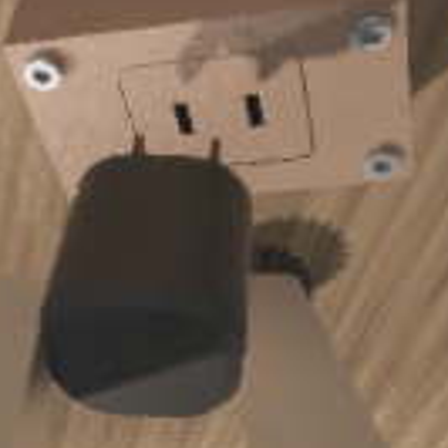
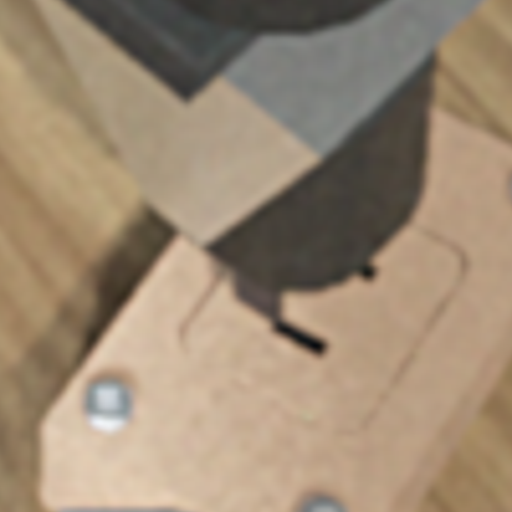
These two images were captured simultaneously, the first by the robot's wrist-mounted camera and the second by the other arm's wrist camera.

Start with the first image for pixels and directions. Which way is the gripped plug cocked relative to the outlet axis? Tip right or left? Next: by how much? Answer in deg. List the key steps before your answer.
Tip at (179,150)
30 mm back along its center line: (155,279)
If it were straight, that would be at (163,291)
The difference has a component of 9.1 px left
At about 6.95 px/mm, that's 9.1 / 6.95 = 1.3 mm
Its tail end leans asin(1.3 / 30) = 2° that way, so its tip points right
Answer: right, 2 degrees

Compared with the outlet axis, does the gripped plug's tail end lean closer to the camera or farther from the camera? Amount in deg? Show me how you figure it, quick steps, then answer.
Tip at (179,150)
30 mm back along its center line: (155,279)
If it were straight, that would be at (163,291)
The difference has a component of 10.9 px closer to the camera
At about 4.32 px/mm, that's 10.9 / 4.32 = 2.5 mm
Its tail end leans asin(2.5 / 30) = 5° that way, so its tip points farther from the camera
Answer: closer, 5 degrees

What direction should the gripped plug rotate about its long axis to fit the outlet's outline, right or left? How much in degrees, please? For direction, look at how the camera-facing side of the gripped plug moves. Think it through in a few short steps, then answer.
Across its tip, its midline runs from (137,148) to (221,152)
Matched to the outlet, that would run from (138,154) to (220,146)
So it's rolled about 9° right
Answer: left, 9 degrees

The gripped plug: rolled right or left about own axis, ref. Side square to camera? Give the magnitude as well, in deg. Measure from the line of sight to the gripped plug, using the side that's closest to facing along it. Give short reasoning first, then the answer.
Across its tip, its midline runs from (137,148) to (221,152)
Square to the camera, that would run from (137,142) to (220,158)
So it's rolled about 11° left
Answer: left, 11 degrees

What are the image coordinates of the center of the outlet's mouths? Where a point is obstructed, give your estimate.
(218,114)

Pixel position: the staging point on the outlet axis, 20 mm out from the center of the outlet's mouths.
(213,196)

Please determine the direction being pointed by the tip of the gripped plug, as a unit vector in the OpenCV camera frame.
[0.07, -0.67, 0.73]

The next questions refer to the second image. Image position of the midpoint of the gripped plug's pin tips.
(292,275)

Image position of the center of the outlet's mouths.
(324,299)

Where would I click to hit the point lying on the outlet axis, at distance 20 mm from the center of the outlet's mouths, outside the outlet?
(343,208)

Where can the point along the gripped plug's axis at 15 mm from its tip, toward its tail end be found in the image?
(293,201)

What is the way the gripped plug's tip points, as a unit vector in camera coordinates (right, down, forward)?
[0.08, 0.53, 0.84]

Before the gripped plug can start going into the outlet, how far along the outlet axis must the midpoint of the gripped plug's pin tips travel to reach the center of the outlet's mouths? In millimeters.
11.0 mm

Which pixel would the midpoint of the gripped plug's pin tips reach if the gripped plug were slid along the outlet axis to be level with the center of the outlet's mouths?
(283,324)

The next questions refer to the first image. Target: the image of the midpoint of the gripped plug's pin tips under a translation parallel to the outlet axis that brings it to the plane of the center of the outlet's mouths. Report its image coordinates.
(183,107)
